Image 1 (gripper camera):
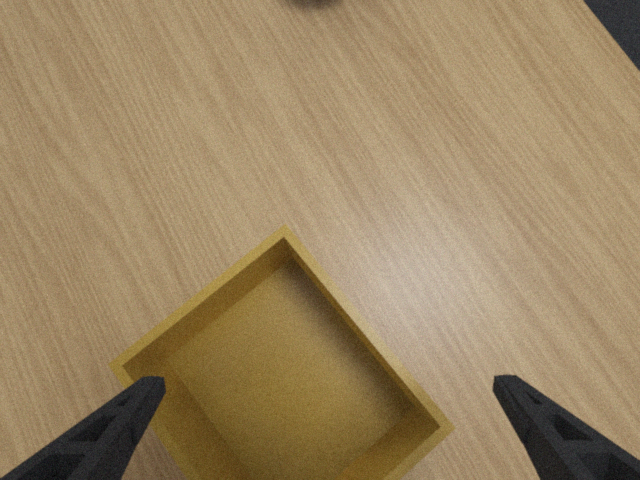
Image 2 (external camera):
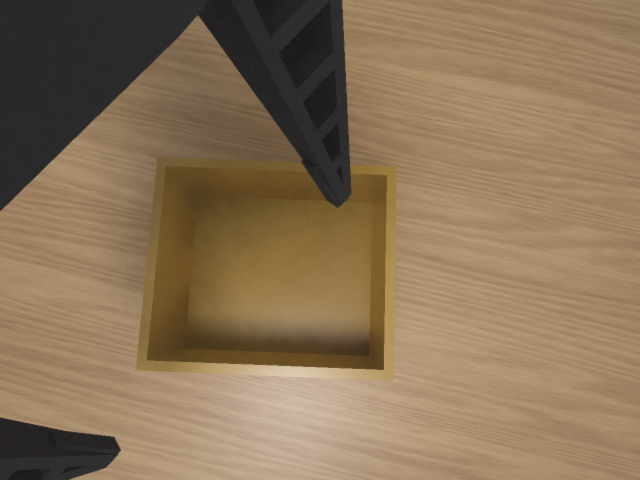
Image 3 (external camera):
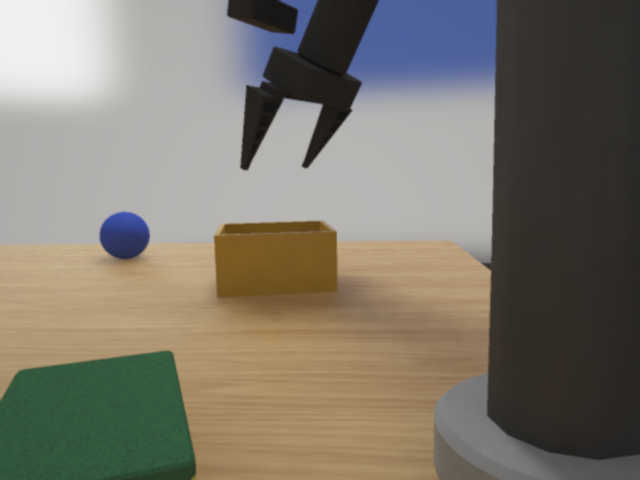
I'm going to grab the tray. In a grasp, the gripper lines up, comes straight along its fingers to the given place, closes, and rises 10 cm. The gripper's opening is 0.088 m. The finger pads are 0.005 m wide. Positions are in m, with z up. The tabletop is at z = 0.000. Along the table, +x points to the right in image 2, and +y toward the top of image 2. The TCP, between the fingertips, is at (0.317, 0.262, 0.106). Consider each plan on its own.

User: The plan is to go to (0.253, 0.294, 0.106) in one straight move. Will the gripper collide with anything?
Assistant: No

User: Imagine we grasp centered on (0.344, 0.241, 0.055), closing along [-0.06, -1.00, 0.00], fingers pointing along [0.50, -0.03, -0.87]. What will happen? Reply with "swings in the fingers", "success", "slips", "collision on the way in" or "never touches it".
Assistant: never touches it

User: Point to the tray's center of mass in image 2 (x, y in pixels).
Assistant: (278, 270)

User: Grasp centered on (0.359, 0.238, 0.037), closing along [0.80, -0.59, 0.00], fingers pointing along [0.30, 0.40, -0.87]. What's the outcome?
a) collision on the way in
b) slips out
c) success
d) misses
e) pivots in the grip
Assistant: c

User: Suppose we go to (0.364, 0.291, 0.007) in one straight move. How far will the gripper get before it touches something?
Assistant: About 0.061 m

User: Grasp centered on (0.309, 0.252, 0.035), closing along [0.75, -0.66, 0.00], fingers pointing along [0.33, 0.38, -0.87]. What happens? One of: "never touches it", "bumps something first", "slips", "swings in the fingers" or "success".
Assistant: bumps something first

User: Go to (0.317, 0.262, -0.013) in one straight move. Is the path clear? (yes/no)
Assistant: no

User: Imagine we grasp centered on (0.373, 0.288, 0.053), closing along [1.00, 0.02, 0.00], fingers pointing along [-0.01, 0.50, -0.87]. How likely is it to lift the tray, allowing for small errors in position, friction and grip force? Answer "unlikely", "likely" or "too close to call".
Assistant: too close to call

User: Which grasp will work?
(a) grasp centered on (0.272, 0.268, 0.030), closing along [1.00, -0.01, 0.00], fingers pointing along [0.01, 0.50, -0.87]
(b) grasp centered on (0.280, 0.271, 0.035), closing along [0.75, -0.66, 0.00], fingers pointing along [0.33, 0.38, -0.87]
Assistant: (a)

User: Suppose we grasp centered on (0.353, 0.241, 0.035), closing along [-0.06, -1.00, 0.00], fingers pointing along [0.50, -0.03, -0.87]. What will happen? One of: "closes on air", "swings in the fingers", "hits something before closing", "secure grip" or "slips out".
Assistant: secure grip

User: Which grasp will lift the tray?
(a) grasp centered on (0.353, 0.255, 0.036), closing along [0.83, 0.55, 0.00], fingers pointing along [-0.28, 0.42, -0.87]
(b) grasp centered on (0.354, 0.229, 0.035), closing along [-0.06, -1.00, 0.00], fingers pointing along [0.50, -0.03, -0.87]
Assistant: (b)

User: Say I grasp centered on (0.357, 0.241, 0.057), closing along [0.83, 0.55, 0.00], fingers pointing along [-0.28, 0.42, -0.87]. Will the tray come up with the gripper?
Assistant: No

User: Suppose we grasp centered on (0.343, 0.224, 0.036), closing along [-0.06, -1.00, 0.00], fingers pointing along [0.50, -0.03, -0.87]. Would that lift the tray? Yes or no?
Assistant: Yes

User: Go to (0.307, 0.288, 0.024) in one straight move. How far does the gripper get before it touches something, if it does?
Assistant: About 0.057 m

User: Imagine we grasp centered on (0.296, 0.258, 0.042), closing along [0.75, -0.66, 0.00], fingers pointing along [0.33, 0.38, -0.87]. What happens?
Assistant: It slips out as the fingers close.

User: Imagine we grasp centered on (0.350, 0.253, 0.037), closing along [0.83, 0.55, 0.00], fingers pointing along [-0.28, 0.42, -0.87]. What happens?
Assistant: It slips out as the fingers close.

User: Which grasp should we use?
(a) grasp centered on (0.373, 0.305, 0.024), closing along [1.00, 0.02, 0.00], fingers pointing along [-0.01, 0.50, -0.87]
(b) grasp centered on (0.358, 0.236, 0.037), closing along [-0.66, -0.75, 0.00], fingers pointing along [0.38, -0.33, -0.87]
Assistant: (a)
